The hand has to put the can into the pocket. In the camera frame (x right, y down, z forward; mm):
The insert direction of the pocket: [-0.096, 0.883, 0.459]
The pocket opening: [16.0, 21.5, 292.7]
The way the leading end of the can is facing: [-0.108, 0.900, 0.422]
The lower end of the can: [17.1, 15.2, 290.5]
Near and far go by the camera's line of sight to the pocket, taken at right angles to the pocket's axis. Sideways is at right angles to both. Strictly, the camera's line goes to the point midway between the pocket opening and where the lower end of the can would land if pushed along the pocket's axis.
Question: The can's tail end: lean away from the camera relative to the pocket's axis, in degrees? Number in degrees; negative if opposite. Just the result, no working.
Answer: 2.4
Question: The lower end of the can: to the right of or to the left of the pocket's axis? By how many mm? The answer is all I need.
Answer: 0.2 mm right
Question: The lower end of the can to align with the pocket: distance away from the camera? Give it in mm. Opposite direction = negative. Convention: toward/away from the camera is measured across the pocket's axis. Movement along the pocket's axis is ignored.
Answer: -1.0
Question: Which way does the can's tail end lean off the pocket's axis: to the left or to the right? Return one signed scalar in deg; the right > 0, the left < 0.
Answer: 0.5
